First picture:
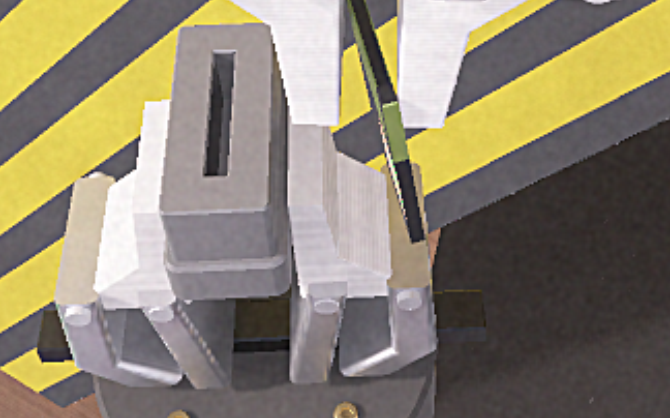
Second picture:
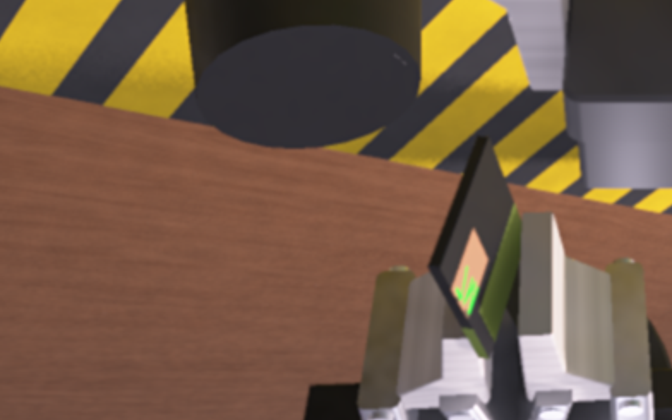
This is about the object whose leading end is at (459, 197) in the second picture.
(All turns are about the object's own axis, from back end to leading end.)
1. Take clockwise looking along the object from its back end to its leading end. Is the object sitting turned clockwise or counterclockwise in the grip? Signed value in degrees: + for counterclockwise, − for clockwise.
+14.5
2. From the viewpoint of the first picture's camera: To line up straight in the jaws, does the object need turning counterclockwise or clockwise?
Clockwise
